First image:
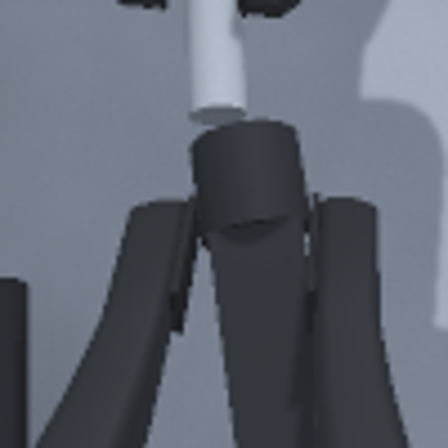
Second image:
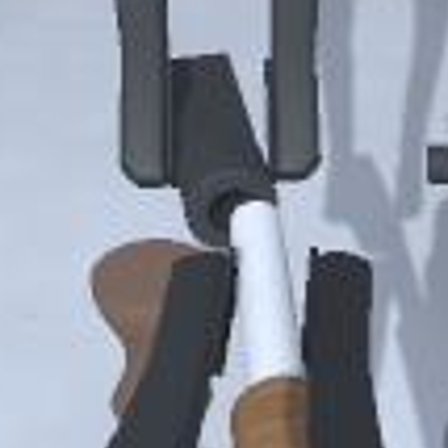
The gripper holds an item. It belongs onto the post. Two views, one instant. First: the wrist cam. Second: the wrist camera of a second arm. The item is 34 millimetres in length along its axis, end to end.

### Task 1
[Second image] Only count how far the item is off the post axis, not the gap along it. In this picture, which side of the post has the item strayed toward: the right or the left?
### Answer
It has strayed toward the left.
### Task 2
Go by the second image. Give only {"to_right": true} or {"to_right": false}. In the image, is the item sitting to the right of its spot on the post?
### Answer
{"to_right": false}
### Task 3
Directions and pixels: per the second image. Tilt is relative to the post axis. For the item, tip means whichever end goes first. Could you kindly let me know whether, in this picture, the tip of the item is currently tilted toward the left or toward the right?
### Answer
The tip is tilted toward the right.
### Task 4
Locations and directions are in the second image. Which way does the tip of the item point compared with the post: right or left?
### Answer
Right
